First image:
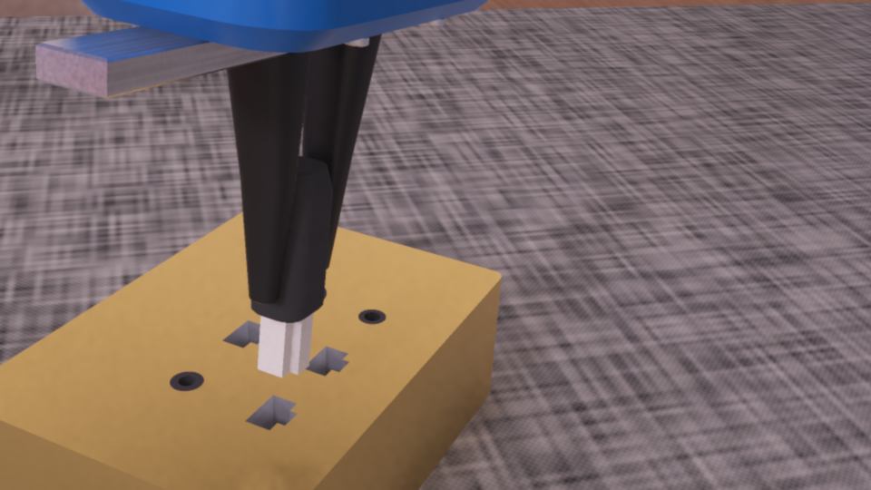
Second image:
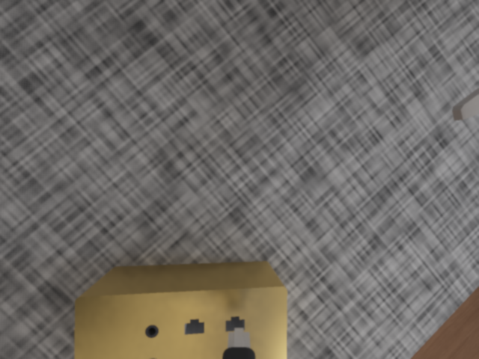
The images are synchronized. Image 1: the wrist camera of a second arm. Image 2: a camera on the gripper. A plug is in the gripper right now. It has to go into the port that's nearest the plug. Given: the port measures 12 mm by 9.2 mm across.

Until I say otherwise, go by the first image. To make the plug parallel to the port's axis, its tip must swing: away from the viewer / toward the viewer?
away
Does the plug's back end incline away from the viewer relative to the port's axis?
yes
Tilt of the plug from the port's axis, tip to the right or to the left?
left
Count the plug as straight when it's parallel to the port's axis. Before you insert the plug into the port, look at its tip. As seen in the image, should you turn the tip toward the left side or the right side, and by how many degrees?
The right side, 4.2 degrees
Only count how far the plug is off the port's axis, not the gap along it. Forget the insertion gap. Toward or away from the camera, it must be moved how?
Away from the camera
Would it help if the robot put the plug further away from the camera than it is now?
Yes
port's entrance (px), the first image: (271, 412)
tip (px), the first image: (283, 364)
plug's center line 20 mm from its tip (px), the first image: (288, 287)
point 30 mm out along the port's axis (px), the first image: (269, 307)
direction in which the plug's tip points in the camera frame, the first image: [-0.12, 0.92, 0.36]
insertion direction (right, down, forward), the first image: [-0.06, 0.89, 0.46]
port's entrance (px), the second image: (235, 325)
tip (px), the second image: (239, 337)
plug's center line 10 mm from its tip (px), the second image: (239, 351)
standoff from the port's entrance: 16 mm
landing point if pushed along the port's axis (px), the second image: (236, 319)
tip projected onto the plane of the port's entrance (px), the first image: (284, 418)
